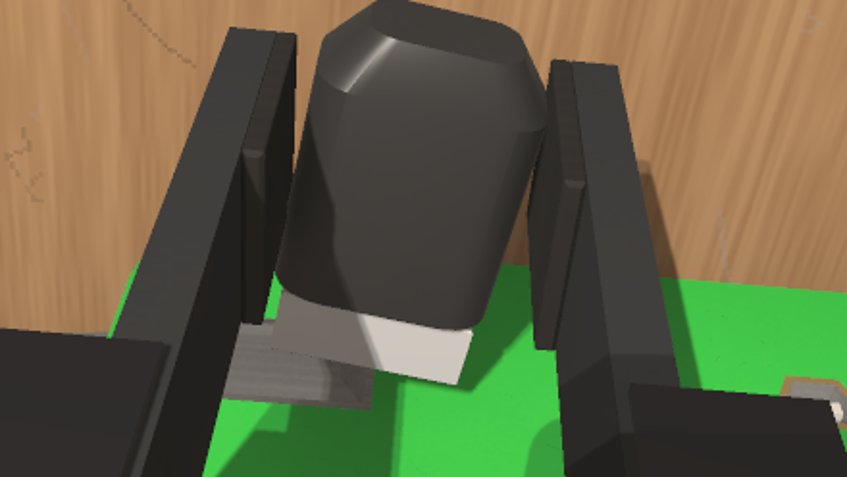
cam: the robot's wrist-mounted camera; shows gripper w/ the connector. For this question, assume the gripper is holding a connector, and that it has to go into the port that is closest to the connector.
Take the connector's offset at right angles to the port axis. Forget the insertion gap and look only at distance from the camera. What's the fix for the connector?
Move it away from the camera.

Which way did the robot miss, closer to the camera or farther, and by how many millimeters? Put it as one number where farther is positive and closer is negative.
-3 mm

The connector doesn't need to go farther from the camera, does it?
Yes, it does.

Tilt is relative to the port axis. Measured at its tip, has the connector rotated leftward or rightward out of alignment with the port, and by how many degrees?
Leftward, 8.3°

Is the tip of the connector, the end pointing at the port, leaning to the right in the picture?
No

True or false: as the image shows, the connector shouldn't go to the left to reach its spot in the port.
False

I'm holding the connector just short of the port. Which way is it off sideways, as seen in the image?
Right.

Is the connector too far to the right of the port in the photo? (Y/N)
Y
